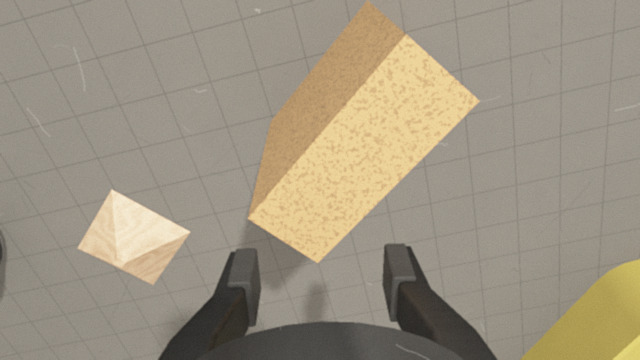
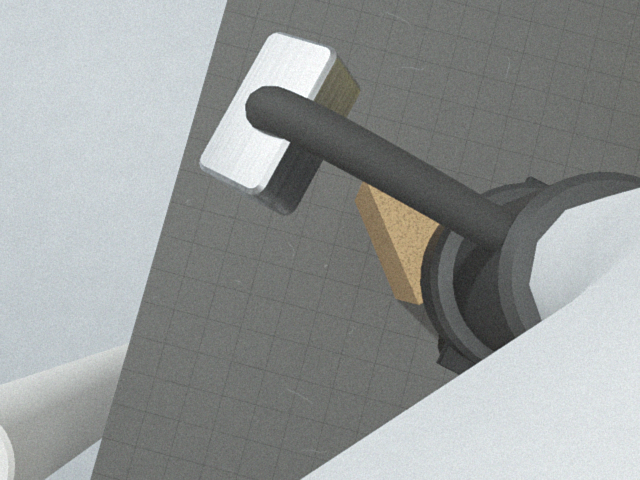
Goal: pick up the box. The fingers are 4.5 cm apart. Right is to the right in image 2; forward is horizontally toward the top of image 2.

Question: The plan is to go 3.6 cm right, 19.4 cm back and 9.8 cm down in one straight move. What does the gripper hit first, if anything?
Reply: Nothing
